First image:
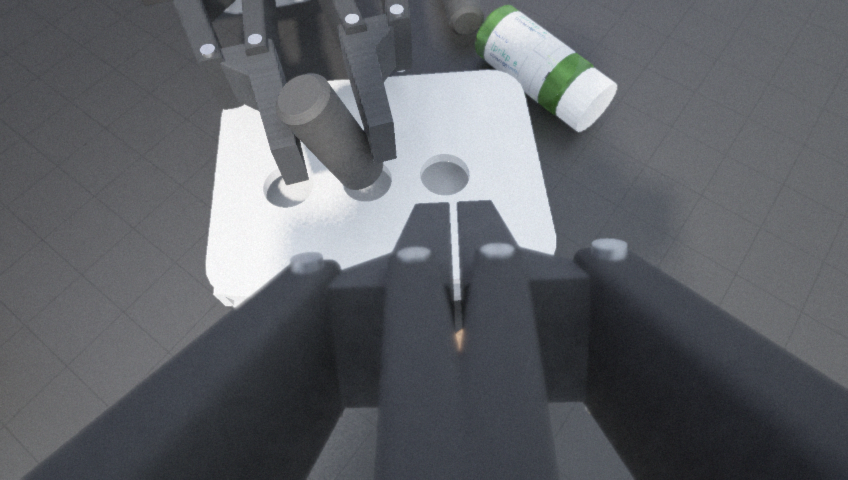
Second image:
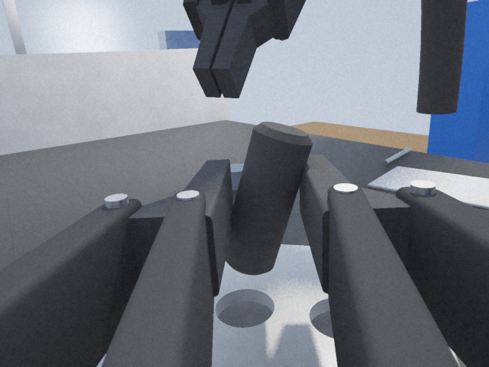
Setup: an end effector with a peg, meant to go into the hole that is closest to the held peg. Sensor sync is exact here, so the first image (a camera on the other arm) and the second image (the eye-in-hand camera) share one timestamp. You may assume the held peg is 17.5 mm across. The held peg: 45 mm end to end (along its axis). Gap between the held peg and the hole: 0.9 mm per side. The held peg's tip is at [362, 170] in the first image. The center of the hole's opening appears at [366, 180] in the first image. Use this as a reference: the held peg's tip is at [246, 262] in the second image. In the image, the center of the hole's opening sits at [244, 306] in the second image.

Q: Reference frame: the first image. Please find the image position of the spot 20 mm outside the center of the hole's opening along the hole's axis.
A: [361, 149]
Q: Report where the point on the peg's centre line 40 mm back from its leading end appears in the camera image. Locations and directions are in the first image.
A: [307, 105]
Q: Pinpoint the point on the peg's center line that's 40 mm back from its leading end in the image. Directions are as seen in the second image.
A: [280, 145]
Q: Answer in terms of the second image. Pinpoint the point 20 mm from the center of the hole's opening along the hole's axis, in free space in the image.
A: [240, 252]
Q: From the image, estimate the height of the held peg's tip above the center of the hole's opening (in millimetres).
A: 14 mm
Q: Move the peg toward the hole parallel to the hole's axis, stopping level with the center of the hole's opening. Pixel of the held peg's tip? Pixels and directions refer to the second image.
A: [249, 298]
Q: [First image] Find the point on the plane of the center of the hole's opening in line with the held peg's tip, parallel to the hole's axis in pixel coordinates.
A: [366, 190]
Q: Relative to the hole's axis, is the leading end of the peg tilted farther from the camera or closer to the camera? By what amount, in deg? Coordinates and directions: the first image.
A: Farther, 1°
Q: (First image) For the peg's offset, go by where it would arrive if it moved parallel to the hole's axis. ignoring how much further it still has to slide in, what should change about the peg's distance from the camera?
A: make it farther
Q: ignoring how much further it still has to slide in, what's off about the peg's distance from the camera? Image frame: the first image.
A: it's too close
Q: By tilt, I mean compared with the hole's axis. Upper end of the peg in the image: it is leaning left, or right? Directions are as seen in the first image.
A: left
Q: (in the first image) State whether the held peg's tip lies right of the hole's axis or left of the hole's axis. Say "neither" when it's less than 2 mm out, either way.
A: neither
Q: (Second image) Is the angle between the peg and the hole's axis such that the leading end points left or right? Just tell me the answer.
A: Left
